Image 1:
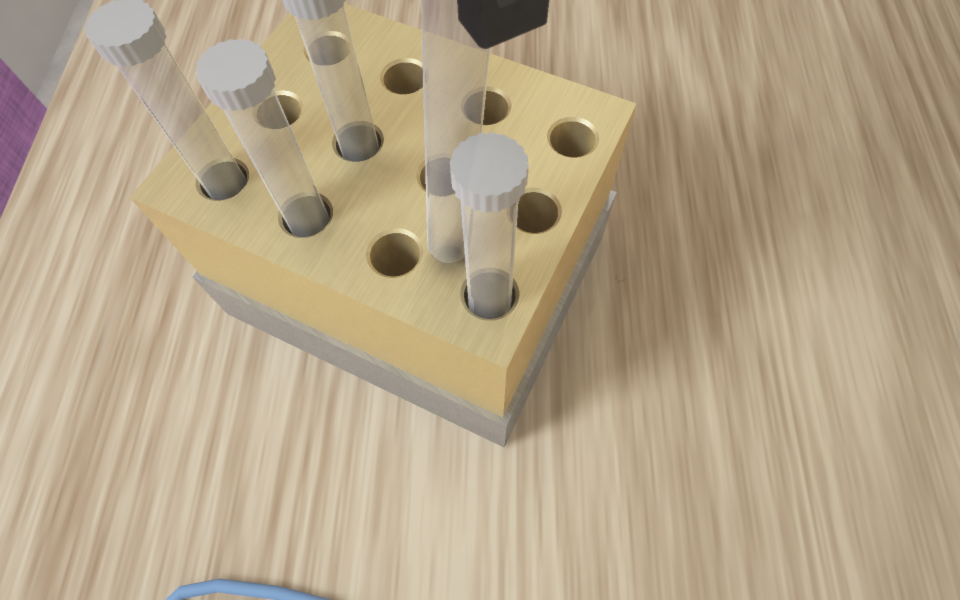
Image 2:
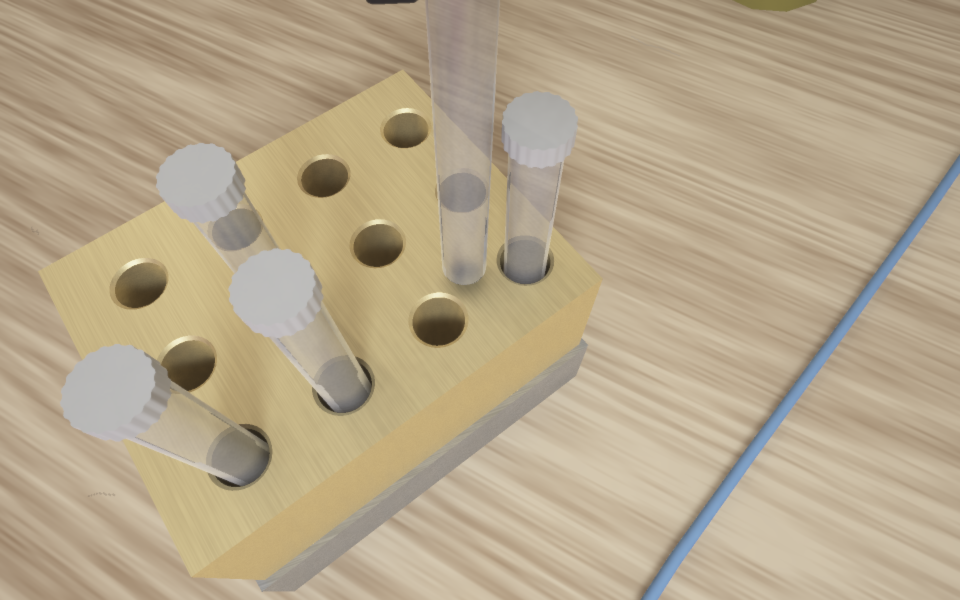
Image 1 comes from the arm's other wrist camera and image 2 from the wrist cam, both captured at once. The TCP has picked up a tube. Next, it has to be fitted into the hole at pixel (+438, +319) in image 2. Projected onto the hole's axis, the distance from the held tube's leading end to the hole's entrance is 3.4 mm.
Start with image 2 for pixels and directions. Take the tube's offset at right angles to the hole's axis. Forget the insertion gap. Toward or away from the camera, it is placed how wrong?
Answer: Too far away from the camera
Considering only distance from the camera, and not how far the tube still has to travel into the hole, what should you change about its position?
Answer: Move it closer to the camera
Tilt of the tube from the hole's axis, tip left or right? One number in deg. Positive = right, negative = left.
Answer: -3
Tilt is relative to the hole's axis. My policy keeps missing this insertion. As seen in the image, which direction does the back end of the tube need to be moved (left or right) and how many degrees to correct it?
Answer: Left, 3 degrees
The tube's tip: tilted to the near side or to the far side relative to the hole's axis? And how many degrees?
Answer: 4° to the near side
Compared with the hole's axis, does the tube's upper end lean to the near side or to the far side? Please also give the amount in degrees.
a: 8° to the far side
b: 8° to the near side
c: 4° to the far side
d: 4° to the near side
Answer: c
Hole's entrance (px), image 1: (394, 252)
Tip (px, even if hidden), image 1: (449, 245)
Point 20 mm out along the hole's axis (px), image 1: (384, 217)
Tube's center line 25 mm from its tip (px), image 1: (450, 198)
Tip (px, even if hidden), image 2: (464, 267)
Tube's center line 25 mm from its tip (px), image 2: (463, 216)
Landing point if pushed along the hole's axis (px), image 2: (464, 273)
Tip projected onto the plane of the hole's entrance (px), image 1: (449, 251)
